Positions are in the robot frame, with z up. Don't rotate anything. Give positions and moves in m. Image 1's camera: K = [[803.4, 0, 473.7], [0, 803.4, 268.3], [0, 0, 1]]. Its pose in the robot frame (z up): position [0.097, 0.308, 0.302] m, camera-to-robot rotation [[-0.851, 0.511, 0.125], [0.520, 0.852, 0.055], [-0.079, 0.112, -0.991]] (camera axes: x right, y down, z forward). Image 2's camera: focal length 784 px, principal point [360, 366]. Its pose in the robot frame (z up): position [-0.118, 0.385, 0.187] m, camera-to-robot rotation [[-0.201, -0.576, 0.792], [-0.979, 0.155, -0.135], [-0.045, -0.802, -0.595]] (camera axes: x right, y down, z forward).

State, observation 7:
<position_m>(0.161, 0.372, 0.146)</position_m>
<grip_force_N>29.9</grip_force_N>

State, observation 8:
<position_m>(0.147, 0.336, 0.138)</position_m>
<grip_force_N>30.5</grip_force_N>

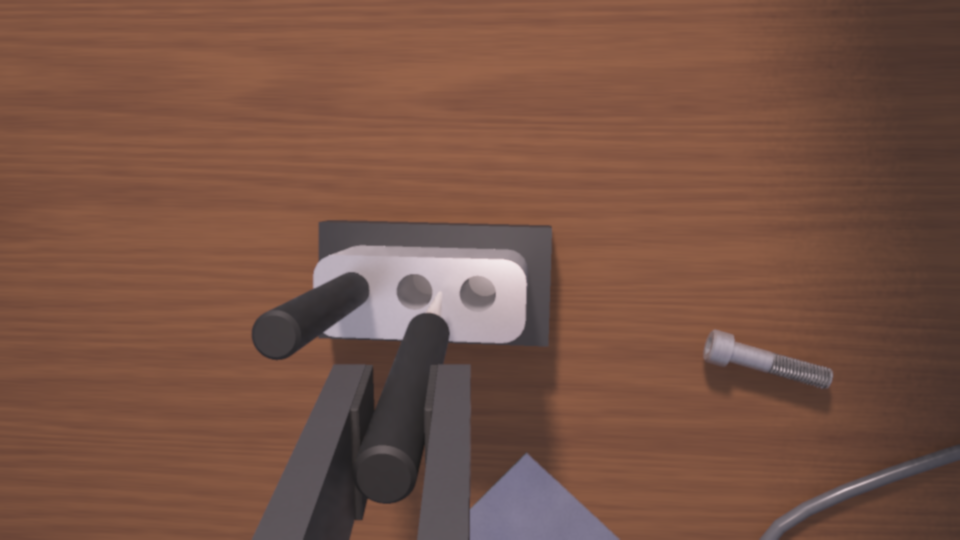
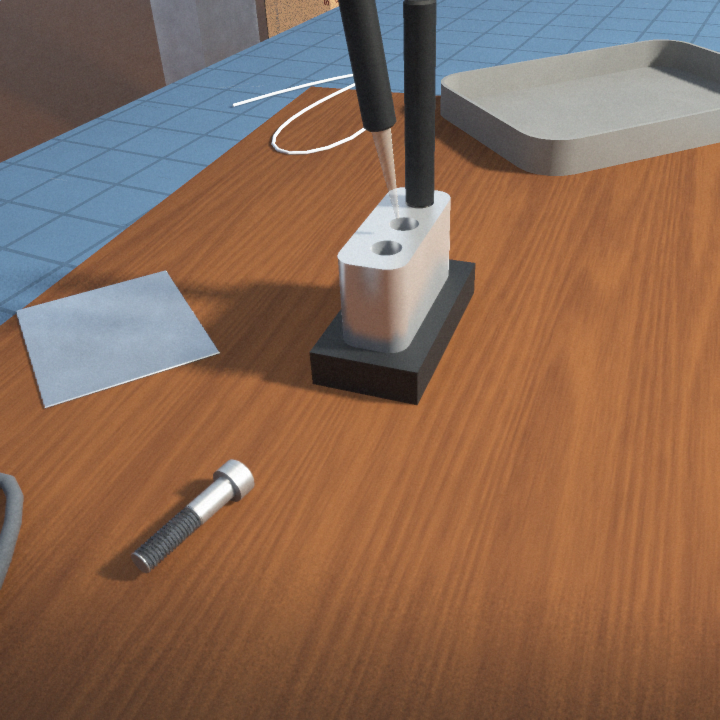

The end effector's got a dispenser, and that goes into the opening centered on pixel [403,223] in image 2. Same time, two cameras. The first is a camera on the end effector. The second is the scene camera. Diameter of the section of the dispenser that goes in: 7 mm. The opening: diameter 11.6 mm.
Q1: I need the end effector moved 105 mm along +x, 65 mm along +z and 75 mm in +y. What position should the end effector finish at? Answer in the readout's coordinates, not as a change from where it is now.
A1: (0.252, 0.411, 0.203)

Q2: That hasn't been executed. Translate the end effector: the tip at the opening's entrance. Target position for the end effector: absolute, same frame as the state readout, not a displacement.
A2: (0.155, 0.332, 0.131)
